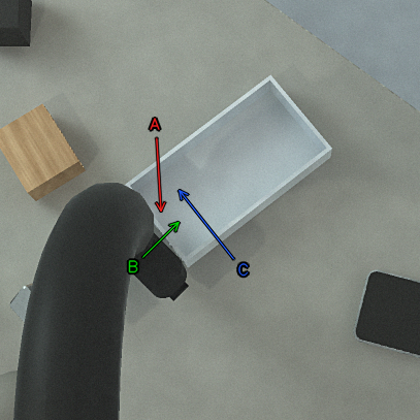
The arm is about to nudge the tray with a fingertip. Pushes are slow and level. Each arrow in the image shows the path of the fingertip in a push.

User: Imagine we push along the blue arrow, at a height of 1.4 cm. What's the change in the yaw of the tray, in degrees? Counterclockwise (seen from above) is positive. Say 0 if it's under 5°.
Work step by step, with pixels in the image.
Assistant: The push goes from (233, 258) to (179, 190).
In the image, it goes mostly up.
The center of mass is at (229, 172).
The push's line passes left of the center of mass.
Pushing up, left of the center of mass, turns it clockwise.
Answer: -40
